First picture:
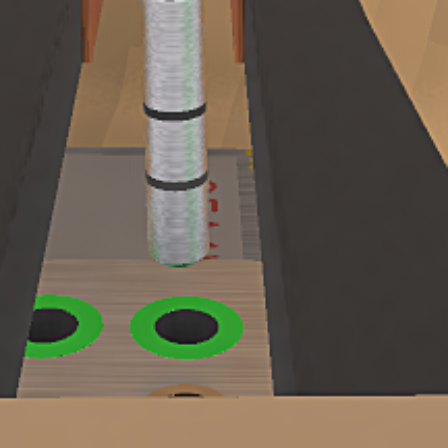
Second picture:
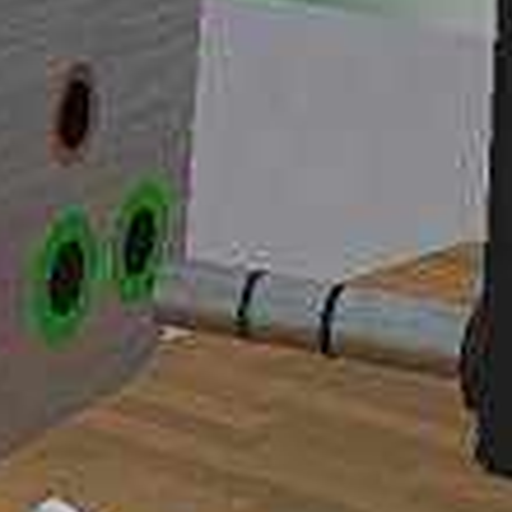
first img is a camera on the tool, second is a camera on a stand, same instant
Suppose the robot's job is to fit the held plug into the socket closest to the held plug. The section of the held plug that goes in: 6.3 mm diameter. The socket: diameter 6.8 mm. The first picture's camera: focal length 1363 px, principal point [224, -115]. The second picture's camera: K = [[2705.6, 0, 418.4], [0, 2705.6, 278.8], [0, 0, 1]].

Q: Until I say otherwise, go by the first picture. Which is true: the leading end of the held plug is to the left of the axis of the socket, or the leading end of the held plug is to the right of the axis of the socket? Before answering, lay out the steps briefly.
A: Tip at [178, 257], socket at [186, 326]
Gap along the axis ≈ 8.2 mm
Pushed straight in, it lands at [177, 328]
Its miss has a component of 8.9 px to the left
Scale that way ≈ 9.48 px/mm
Offset = 8.9 / 9.48 = 0.9 mm
Answer: Left
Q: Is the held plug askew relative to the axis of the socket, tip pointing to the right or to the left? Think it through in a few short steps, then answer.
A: Tip at [178, 257]
20 mm back along its center line: [174, 76]
If it were straight, that would be at [181, 76]
The difference has a component of 7.7 px to the left
At about 9.95 px/mm, that's 7.7 / 9.95 = 0.8 mm
Its back end leans asin(0.8 / 20) = 2° that way, so its tip points to the right
Answer: Right
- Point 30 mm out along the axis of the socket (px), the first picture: [191, 59]
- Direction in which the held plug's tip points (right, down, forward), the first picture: [0.02, 0.97, 0.23]
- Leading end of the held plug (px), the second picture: [155, 288]
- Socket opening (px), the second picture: [66, 277]
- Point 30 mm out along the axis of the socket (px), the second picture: [382, 336]
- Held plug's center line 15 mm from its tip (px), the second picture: [315, 317]
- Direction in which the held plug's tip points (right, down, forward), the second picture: [-0.95, -0.17, 0.27]
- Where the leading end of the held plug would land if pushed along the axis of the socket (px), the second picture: [71, 272]
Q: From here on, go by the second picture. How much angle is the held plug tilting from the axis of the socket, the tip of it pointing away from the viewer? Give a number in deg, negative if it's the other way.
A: -2
